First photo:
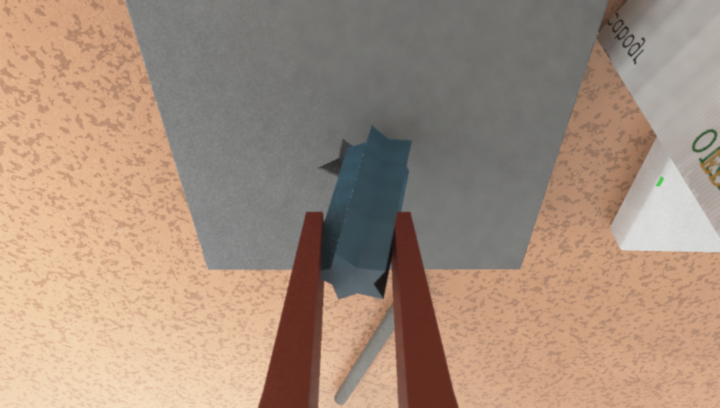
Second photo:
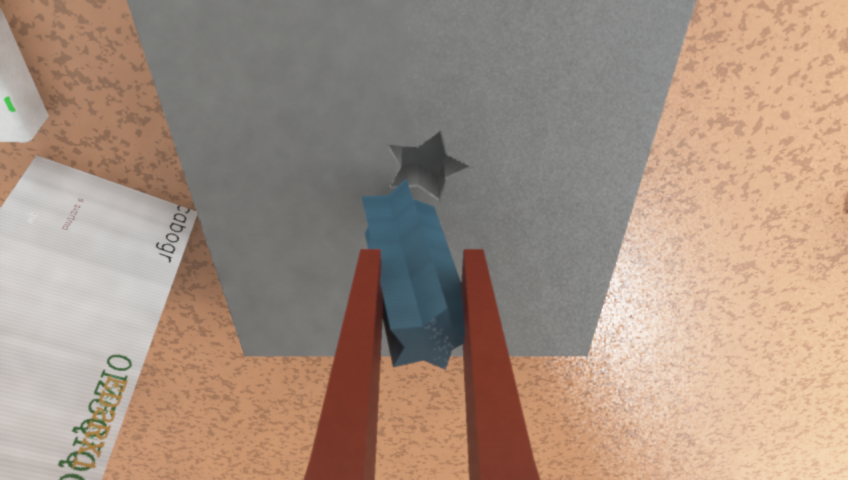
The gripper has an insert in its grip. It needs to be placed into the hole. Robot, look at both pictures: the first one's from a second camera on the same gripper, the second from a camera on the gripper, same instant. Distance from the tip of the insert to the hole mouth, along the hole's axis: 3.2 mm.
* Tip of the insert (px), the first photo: (382, 152)
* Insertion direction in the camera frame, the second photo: [0.00, -0.71, 0.70]

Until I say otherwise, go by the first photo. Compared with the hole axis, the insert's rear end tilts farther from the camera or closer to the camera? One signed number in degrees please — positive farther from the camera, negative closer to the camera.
4

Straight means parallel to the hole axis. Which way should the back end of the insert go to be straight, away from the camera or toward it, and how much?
Toward the camera, 4 degrees.

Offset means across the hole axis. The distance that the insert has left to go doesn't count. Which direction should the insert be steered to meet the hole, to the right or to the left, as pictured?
It should be steered to the left.

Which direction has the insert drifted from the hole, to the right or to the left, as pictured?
It has drifted to the right.
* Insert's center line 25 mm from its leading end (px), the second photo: (426, 322)
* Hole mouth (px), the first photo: (355, 167)
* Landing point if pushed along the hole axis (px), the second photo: (395, 198)
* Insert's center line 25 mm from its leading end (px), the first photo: (354, 261)

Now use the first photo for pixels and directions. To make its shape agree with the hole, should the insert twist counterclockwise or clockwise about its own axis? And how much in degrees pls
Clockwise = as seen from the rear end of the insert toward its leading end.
0 deg

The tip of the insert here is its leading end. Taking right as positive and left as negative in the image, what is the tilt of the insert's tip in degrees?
11°

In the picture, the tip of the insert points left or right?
right
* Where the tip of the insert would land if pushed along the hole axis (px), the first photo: (381, 141)
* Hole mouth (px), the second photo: (425, 167)
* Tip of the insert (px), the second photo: (395, 211)

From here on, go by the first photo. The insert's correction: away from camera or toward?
Away from the camera.

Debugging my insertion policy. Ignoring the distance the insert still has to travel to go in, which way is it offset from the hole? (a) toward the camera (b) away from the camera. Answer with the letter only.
a
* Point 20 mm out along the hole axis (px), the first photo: (354, 244)
